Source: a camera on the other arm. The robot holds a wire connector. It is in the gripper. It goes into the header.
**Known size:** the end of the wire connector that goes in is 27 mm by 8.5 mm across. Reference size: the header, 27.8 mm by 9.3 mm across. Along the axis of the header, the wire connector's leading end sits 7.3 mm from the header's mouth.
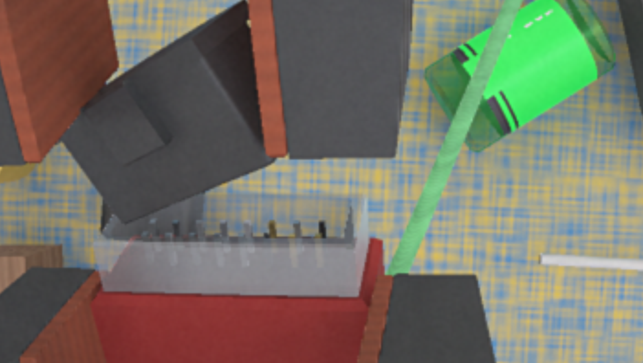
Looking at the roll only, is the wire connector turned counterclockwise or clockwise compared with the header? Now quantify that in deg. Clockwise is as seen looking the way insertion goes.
22 degrees clockwise

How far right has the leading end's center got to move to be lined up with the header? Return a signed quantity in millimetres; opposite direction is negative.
+1.6

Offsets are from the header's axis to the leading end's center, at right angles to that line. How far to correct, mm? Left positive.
-1.6 mm

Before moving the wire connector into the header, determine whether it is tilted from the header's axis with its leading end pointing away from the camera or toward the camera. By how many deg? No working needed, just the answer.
13 degrees toward

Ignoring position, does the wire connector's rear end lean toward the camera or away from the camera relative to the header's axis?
Away

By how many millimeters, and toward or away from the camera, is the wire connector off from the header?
3.9 mm toward the camera.

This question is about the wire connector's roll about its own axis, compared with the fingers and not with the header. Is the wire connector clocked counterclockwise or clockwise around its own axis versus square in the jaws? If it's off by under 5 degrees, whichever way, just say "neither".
Clockwise

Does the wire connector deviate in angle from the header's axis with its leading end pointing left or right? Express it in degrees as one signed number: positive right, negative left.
+27

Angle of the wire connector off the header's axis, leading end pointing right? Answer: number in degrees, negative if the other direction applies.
+27
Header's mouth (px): (230, 216)
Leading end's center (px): (209, 176)
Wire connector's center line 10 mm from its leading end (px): (156, 101)
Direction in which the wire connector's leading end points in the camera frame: [0.48, 0.77, 0.41]
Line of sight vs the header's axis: 61 degrees
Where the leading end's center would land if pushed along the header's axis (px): (218, 235)
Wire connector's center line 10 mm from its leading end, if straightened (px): (197, 90)
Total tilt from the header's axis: 29 degrees
